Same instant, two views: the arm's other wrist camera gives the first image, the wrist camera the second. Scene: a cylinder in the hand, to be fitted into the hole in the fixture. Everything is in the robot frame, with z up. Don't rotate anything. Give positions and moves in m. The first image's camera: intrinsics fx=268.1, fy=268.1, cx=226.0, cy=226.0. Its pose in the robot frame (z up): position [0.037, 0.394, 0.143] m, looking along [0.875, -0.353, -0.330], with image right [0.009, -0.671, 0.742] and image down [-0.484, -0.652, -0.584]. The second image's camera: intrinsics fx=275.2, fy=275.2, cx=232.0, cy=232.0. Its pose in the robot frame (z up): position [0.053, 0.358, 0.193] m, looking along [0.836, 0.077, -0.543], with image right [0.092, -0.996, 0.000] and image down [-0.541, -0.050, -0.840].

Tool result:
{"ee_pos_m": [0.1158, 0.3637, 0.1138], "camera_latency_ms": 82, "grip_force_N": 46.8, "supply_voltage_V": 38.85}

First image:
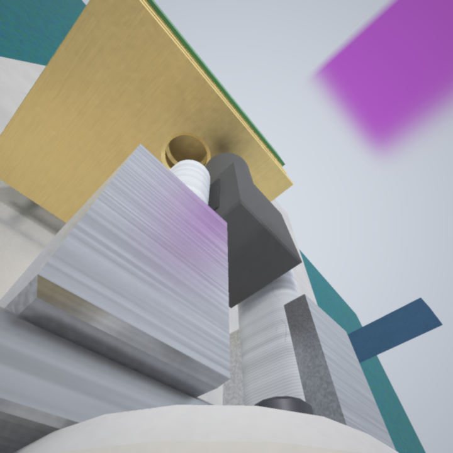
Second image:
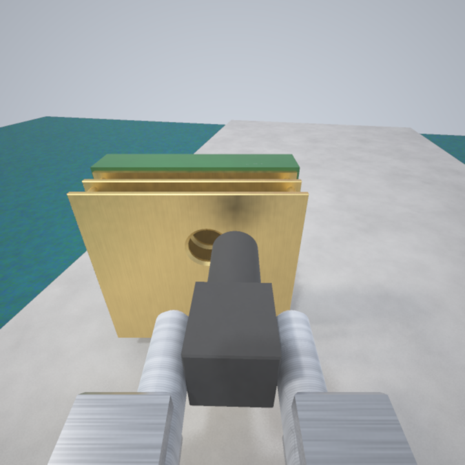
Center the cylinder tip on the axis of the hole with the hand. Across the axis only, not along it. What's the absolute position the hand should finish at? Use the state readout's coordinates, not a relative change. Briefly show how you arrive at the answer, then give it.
Now at [0.1158, 0.3637, 0.1138]
Move by [-0.0014, 0.0149, -0.0130]
x: 0.1158 - 0.0014 = 0.1144
y: 0.3637 + 0.0149 = 0.3786
z: 0.1138 - 0.0130 = 0.1008
Answer: [0.1144, 0.3786, 0.1008]

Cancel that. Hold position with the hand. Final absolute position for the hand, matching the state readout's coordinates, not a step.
[0.1158, 0.3637, 0.1138]
